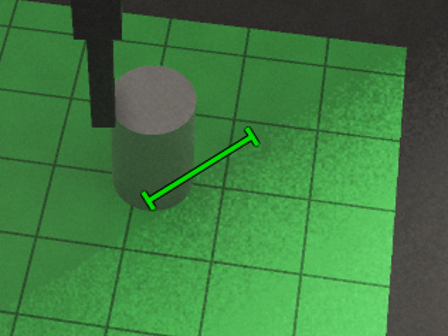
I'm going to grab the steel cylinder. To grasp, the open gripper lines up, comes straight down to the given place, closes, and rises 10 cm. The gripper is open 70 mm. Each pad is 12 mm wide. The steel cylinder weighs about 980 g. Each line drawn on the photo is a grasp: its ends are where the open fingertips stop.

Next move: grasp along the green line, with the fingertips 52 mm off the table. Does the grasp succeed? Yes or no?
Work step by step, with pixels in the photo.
Open fingertips: (148, 200) and (251, 136)
Way in: clear.
Between the pads: nothing. They close 10 mm to the side of it.
Answer: No
